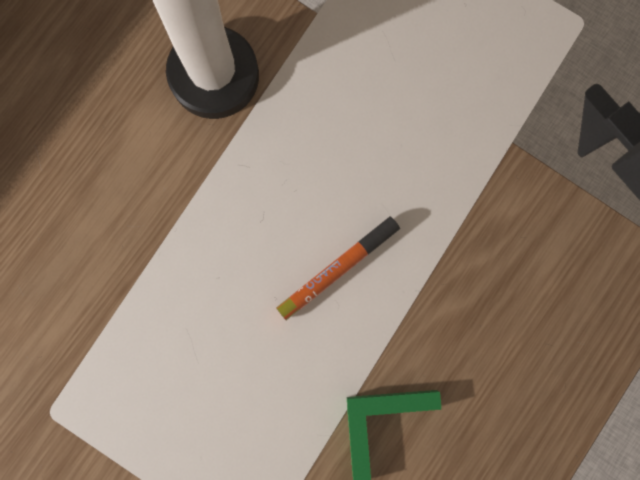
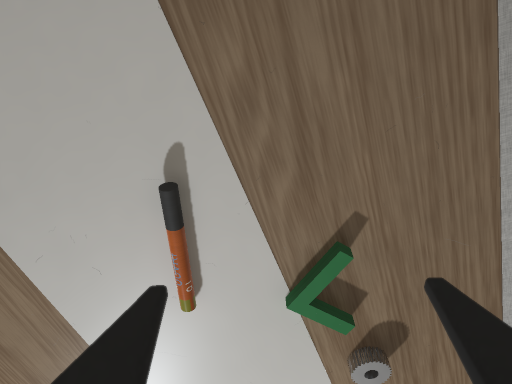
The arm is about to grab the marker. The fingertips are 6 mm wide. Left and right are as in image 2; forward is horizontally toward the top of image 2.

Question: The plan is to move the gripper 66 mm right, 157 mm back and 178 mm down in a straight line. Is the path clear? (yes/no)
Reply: yes
